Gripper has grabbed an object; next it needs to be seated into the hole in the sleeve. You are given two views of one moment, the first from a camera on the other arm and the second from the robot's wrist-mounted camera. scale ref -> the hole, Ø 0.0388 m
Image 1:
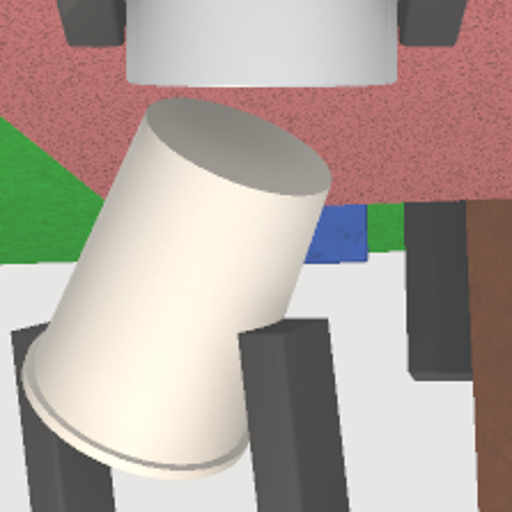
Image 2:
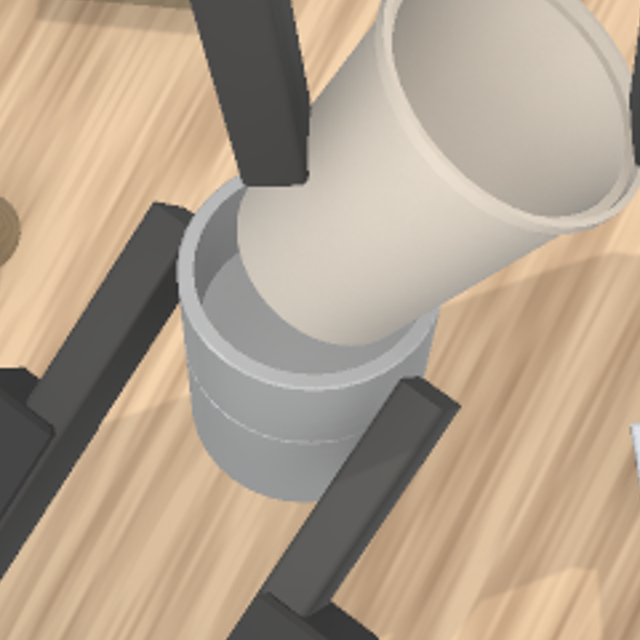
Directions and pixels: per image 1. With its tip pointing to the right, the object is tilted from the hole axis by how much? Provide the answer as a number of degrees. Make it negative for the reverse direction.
21
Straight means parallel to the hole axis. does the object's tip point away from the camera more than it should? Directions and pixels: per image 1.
no
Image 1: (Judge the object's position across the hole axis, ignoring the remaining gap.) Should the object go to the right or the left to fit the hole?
It should go to the right.
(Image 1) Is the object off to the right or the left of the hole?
It's off to the left.
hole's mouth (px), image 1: [261, 81]
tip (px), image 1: [239, 144]
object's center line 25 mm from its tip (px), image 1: [189, 271]
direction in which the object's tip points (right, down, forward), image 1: [0.35, -0.87, -0.35]
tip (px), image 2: [331, 250]
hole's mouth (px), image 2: [313, 267]
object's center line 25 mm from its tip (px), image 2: [414, 177]
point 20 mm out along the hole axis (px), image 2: [316, 204]
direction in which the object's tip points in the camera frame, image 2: [-0.56, 0.40, 0.73]
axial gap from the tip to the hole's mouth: 10 mm
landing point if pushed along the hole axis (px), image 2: [328, 281]
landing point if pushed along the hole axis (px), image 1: [239, 82]
